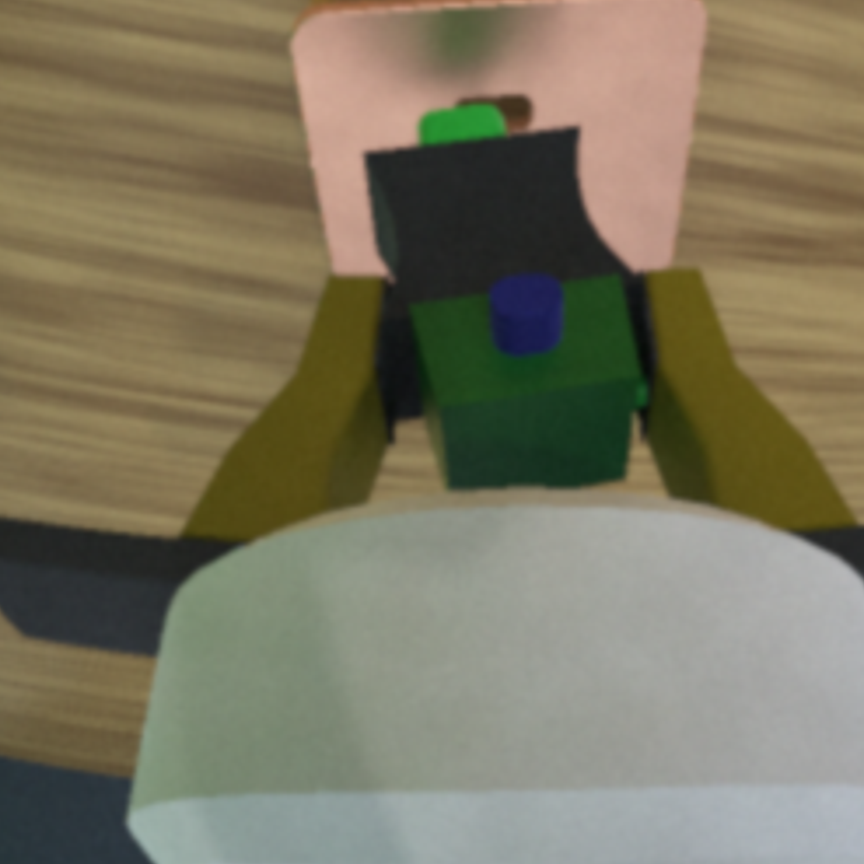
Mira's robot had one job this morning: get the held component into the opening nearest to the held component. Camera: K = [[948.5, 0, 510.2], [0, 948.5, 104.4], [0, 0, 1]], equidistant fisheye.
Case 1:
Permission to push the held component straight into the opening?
No. Swing the held component's tail end 5.4 degrees to the left and 3.9 degrees further from the camera, pivoting on its tip. Shift the held component 0.0064 m to the right and 0.0058 m further from the camera. Then push it straight in.

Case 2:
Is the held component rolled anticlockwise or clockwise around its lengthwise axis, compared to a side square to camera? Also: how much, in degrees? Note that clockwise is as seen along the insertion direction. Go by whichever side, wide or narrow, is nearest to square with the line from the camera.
Clockwise, 8.5 degrees

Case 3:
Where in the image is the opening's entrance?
(492, 114)

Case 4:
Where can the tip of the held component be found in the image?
(459, 126)

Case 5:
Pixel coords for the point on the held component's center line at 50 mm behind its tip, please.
(511, 334)

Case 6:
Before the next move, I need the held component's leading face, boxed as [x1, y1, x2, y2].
[418, 104, 498, 148]

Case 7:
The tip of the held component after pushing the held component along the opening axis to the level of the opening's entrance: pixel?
(456, 94)

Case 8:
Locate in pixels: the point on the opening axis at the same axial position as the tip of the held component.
(496, 147)

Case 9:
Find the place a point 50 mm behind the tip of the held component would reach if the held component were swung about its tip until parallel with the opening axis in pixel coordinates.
(479, 354)
